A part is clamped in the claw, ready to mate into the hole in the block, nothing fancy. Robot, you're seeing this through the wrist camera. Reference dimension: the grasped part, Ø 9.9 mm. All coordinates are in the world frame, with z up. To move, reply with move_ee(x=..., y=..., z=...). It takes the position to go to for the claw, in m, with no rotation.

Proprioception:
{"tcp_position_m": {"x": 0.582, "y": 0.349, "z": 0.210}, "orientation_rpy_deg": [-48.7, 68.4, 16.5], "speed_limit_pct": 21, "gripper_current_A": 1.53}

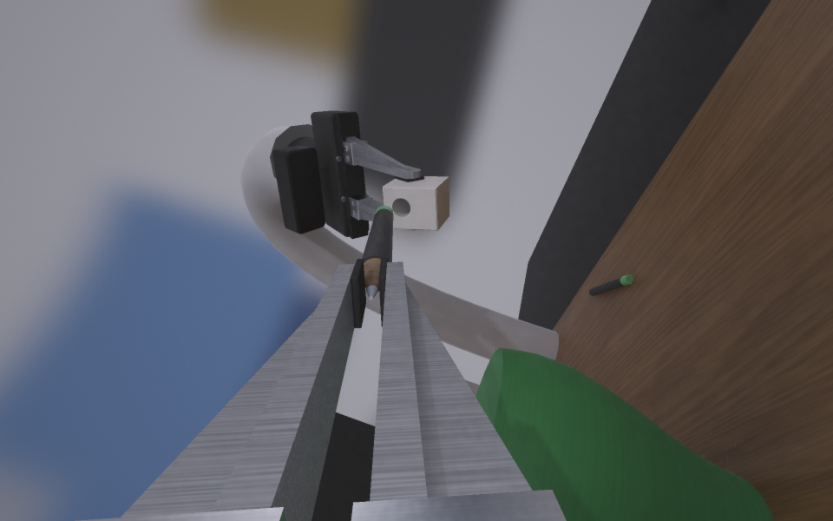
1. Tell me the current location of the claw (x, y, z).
{"x": 0.582, "y": 0.349, "z": 0.210}
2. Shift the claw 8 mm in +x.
move_ee(x=0.590, y=0.349, z=0.210)
